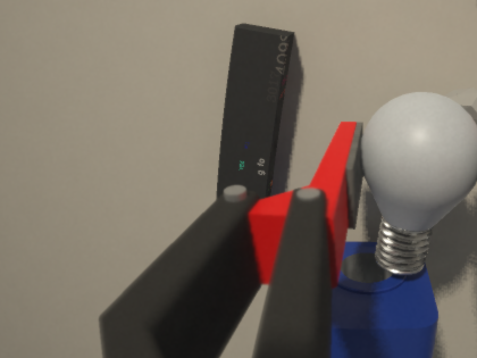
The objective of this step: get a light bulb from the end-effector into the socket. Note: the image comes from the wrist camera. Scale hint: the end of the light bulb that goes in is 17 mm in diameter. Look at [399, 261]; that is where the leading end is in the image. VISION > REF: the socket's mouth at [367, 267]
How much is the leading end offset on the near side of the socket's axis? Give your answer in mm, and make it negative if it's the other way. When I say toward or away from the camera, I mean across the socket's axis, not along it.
2
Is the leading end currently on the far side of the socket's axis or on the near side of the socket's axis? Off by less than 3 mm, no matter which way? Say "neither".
neither
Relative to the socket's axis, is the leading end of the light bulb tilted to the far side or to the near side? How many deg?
Far side, 1°
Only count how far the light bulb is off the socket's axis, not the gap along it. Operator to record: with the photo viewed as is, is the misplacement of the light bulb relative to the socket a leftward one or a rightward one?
Rightward
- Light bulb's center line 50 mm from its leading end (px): [429, 116]
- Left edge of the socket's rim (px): [340, 265]
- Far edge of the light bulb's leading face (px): [399, 248]
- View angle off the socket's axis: 56°
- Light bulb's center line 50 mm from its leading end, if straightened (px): [409, 114]
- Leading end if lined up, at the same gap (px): [367, 256]
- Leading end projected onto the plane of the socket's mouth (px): [398, 271]
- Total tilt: 7°
